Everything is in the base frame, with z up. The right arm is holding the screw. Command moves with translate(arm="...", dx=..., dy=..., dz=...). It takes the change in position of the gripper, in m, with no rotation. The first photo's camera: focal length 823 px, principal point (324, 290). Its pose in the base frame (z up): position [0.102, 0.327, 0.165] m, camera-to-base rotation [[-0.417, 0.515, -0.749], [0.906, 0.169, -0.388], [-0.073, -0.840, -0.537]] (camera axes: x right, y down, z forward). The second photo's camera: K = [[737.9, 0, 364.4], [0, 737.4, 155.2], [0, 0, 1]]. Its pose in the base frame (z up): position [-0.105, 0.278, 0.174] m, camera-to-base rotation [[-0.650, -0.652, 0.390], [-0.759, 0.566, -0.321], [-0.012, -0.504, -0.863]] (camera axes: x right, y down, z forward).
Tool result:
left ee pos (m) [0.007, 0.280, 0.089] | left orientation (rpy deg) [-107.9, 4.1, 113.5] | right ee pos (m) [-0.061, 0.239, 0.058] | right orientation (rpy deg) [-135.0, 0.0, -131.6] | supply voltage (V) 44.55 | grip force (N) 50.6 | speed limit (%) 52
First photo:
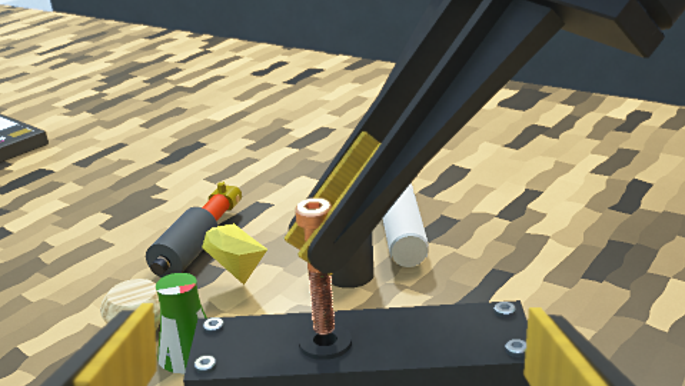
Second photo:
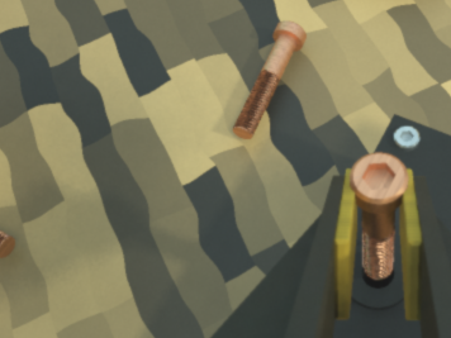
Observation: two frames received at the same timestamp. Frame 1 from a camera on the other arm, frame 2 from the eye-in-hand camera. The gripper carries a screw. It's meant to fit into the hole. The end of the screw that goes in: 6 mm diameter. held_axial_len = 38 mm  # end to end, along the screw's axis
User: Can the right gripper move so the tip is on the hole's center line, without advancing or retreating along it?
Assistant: translate(arm="right", dx=0.000, dy=0.000, dz=0.000)
